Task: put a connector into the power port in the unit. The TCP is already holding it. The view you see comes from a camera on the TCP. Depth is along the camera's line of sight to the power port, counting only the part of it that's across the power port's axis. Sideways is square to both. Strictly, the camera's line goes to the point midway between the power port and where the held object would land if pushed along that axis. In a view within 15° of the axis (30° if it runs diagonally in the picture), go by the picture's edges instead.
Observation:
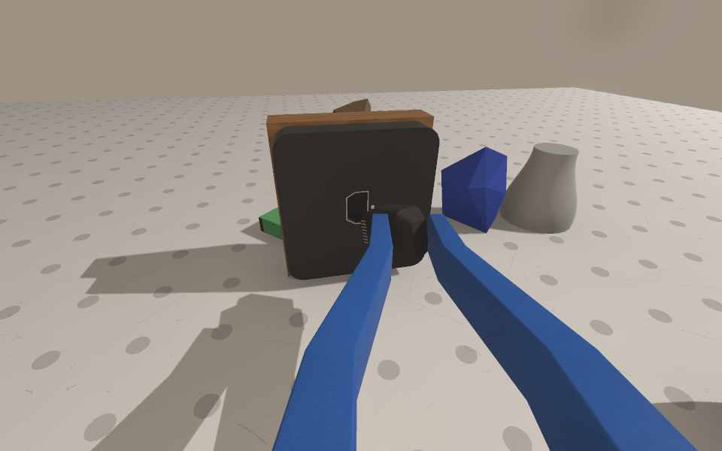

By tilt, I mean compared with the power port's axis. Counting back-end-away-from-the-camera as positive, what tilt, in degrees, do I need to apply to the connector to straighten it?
9 degrees
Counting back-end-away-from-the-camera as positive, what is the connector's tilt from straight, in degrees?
-9 degrees
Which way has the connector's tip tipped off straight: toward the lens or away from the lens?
Away from the lens, by 9°.
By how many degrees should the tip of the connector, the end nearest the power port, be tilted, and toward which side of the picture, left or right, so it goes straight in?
31° to the right
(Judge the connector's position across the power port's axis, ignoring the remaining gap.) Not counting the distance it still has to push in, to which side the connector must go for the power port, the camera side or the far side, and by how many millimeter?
To the camera side, 5.1 mm.
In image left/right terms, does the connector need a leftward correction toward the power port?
Yes
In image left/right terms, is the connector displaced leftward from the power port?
No
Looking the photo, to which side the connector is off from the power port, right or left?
Right
